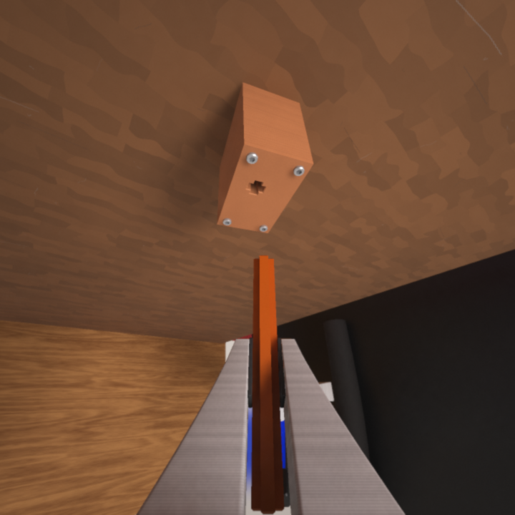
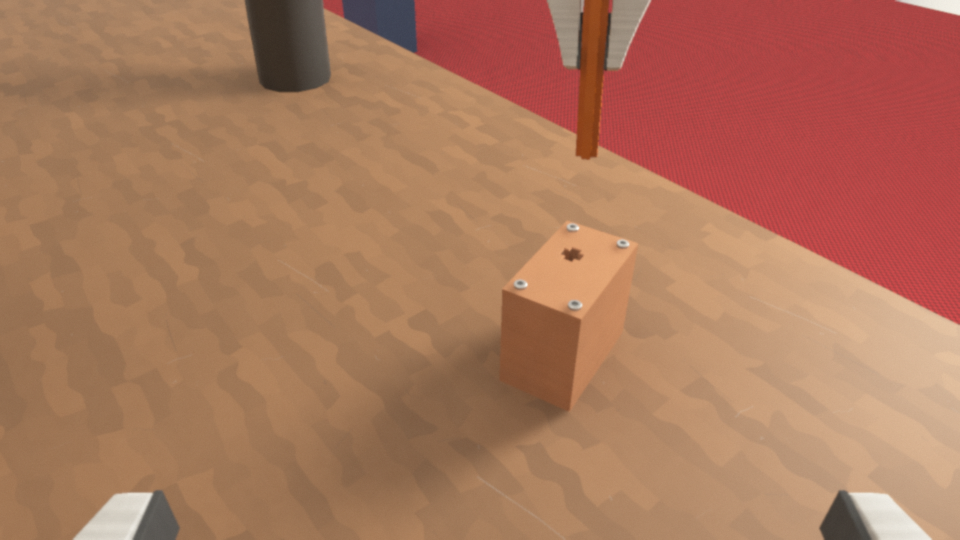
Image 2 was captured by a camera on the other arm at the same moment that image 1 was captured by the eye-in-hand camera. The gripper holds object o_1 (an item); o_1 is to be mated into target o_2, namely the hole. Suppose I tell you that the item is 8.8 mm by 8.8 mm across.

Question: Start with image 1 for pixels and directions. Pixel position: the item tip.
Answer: [263, 260]
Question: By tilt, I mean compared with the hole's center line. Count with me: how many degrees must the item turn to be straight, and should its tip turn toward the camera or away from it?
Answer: 3 degrees, toward the camera.
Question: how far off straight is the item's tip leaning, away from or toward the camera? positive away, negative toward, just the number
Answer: +3°
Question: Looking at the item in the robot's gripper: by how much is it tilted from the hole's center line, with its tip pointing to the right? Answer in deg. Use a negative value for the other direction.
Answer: 2
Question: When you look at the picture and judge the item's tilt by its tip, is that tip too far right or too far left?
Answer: The tip is too far right.
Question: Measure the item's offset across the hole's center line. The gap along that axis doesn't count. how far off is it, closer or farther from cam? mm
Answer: closer, 3.4 mm
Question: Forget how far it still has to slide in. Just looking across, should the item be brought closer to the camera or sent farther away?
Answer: farther away
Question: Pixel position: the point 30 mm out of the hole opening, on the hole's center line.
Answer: [258, 232]
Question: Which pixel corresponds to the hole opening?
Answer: [255, 188]
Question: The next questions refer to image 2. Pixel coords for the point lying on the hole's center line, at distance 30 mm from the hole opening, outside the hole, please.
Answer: [578, 196]
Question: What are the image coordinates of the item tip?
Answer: [586, 155]
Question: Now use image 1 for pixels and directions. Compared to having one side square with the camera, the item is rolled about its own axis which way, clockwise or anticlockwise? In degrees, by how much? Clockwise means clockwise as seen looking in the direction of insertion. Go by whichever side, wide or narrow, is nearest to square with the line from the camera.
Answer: Clockwise, 2°
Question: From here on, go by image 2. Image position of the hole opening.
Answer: [571, 254]
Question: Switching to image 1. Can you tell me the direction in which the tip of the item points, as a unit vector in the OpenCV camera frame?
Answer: [0.00, -0.84, 0.54]
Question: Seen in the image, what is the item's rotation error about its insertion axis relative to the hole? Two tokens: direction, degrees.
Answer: anticlockwise 20
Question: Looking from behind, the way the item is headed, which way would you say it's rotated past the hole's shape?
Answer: Counterclockwise.
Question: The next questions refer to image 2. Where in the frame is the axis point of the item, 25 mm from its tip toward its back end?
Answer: [590, 96]
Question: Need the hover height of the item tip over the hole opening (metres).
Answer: 0.0473 m
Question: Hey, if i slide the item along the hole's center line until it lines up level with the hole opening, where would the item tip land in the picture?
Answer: [575, 250]
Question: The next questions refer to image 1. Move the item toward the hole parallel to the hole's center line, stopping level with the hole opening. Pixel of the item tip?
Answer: [258, 183]
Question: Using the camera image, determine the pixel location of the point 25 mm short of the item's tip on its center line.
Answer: [264, 315]
